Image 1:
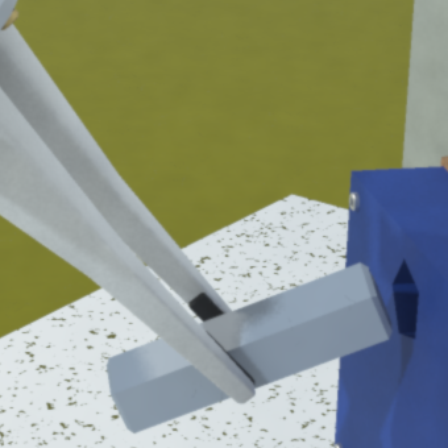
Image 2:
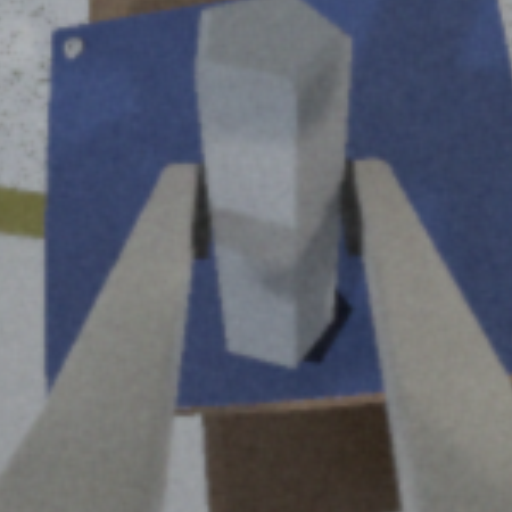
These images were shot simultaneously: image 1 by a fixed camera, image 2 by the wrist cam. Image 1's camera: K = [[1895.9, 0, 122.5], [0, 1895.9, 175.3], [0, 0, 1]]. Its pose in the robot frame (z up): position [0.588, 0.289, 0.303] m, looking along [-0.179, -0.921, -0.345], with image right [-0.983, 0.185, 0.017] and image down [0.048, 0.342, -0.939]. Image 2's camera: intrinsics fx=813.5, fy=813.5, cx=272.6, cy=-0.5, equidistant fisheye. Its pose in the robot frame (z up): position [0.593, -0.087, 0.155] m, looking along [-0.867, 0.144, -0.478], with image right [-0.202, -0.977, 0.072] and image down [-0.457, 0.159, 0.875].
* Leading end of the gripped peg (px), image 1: (381, 300)
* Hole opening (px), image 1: (405, 301)
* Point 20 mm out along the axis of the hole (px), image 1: (315, 307)
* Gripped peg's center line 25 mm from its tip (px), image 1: (271, 341)
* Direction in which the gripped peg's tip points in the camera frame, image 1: [0.92, -0.36, -0.16]
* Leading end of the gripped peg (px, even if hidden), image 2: (275, 324)
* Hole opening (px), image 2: (298, 314)
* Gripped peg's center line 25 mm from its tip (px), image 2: (272, 233)
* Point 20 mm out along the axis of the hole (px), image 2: (275, 301)
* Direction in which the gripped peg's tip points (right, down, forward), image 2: [0.02, 0.80, 0.60]
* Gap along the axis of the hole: 7 mm
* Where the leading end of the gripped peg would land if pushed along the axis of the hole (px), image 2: (282, 327)
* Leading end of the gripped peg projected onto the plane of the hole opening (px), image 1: (410, 298)
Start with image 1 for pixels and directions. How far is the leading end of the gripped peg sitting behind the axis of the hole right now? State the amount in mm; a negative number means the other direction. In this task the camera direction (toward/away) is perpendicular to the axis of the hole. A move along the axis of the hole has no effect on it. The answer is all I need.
-3
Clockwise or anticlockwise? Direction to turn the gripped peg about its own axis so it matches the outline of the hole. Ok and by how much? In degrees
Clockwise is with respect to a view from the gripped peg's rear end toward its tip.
1° anticlockwise
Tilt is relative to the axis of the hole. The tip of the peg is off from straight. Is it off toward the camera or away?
toward
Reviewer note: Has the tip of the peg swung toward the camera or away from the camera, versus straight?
The tip has swung 22° toward the camera.
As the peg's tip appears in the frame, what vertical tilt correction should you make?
Tip tilted down
